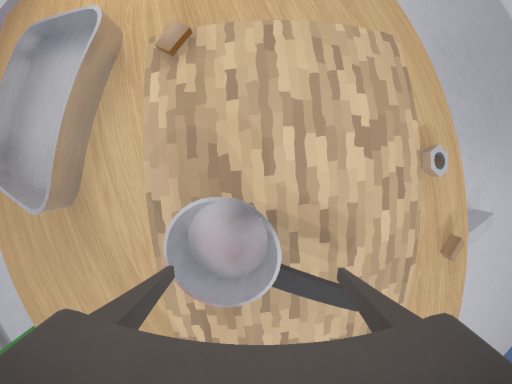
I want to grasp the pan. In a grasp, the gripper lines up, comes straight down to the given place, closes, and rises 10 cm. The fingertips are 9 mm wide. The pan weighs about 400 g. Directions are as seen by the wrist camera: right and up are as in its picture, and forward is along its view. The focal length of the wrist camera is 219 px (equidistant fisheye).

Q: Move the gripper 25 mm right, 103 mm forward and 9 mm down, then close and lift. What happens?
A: It's held firmly, and lifts cleanly.

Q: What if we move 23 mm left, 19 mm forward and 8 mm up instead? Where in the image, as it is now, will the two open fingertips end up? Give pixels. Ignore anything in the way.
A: (154, 250) and (298, 255)

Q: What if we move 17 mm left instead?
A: (151, 268) and (312, 275)

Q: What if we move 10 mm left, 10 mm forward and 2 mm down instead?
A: (166, 267) and (317, 271)

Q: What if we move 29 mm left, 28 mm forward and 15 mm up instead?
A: (152, 237) and (288, 242)
